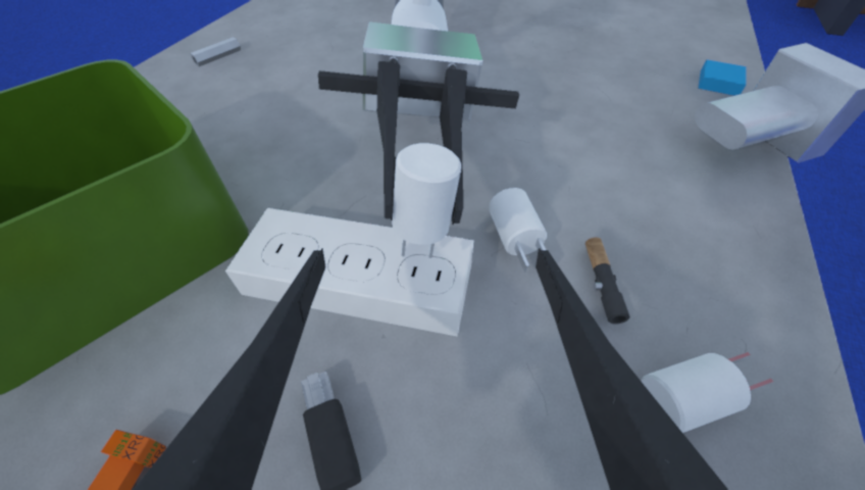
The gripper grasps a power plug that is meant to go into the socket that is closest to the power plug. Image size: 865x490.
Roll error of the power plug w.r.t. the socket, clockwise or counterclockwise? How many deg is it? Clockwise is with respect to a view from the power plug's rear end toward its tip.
counterclockwise, 13.9°

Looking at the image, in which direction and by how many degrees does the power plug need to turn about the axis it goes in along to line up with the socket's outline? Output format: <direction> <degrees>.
clockwise 13.9

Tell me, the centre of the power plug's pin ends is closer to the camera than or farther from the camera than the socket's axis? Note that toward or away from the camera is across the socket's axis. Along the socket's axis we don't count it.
closer

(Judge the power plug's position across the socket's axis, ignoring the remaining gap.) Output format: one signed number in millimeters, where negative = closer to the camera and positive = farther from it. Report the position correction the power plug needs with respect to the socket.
2.1

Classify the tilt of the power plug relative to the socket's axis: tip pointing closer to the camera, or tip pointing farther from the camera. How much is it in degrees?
closer, 4.3°

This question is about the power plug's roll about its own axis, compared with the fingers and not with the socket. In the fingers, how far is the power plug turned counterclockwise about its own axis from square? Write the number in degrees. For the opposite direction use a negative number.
0.0

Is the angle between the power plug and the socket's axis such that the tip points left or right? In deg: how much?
left, 8.0°

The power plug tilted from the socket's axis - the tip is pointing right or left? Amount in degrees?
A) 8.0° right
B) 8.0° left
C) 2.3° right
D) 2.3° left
B

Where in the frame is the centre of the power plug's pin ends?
(416, 252)

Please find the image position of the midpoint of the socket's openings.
(426, 273)

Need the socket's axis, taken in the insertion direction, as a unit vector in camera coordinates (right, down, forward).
[0.02, 0.65, 0.76]

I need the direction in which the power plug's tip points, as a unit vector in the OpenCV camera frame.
[-0.12, 0.71, 0.70]

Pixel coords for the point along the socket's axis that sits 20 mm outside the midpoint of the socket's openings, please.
(425, 249)

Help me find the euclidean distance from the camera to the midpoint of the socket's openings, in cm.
20.6 cm

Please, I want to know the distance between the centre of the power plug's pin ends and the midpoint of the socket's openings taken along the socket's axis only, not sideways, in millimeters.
20.1 mm

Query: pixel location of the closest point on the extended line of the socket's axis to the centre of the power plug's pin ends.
(425, 248)

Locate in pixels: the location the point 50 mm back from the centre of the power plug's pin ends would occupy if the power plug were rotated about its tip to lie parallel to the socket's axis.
(410, 169)

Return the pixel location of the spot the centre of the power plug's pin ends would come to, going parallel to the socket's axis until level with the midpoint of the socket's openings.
(418, 277)
